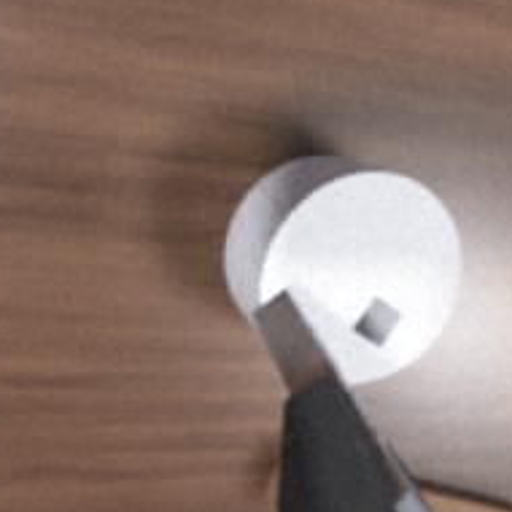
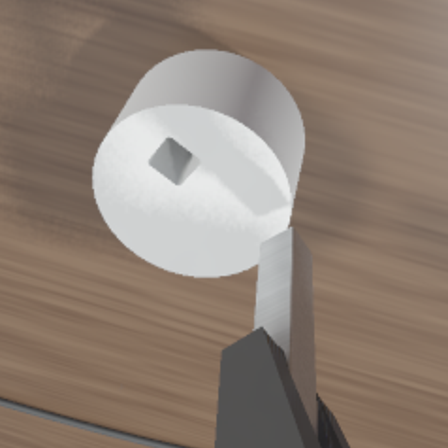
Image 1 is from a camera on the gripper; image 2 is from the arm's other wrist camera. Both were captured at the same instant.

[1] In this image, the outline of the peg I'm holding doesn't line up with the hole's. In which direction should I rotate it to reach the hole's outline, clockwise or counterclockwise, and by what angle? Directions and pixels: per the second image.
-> Counterclockwise, 17°.

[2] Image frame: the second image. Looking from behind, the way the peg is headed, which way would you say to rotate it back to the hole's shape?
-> Counterclockwise.

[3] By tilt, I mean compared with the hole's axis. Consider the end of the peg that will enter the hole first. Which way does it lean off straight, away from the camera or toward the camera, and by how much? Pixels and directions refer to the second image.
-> Away from the camera, 8°

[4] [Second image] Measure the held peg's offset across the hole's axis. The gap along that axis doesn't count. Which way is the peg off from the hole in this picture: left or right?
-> right

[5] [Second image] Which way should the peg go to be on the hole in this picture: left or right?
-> left

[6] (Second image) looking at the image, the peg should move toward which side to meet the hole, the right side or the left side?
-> the left side

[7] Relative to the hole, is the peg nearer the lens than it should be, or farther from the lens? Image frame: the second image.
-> Farther

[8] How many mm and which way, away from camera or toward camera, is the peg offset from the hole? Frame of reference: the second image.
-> 3.7 mm away from the camera.

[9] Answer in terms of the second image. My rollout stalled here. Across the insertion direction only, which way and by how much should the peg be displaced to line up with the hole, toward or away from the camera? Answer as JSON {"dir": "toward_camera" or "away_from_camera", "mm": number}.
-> {"dir": "toward_camera", "mm": 3.7}

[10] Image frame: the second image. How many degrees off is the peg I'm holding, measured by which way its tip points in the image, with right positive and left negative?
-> -4°

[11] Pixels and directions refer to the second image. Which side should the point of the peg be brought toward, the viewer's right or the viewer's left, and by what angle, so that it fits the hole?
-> The viewer's right, 4°
